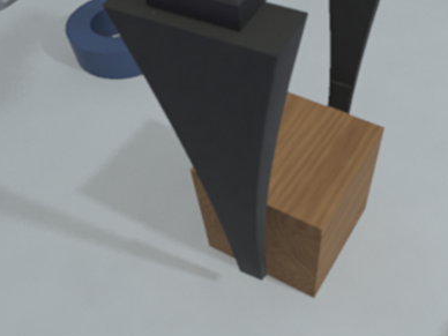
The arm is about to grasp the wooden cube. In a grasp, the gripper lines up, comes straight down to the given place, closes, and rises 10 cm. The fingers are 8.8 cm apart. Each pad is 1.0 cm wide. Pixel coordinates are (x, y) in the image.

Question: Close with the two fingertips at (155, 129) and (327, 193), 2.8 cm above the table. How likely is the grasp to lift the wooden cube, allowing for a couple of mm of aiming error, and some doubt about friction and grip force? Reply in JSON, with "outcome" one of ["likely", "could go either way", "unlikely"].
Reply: {"outcome": "unlikely"}
